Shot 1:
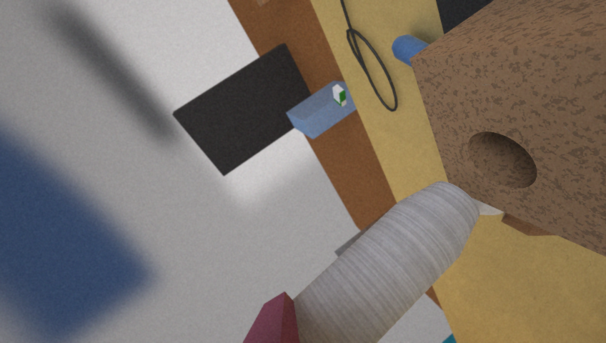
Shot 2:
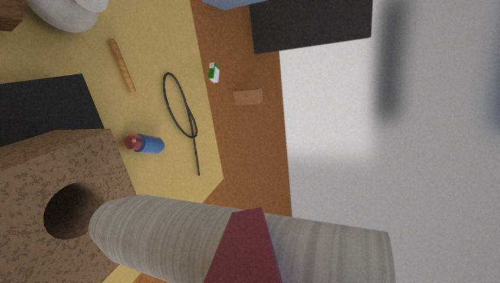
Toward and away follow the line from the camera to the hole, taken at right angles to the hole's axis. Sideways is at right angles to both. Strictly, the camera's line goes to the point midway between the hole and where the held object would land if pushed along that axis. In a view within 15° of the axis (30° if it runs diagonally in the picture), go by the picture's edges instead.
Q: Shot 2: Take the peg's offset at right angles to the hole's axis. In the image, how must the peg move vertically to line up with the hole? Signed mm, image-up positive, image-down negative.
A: +3 mm

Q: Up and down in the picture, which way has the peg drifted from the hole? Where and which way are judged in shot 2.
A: Down

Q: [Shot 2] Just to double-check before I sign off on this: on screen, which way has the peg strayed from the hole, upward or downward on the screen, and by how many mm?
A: Downward, 3 mm

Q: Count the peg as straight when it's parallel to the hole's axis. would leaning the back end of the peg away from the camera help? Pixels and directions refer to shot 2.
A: yes

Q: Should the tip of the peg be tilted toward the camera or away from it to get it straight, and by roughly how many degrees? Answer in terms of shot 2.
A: Toward the camera, 5°

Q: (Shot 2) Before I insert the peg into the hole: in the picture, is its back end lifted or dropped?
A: Dropped

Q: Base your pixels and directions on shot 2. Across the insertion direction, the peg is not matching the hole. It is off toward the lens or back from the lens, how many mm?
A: Toward the lens, 1 mm.
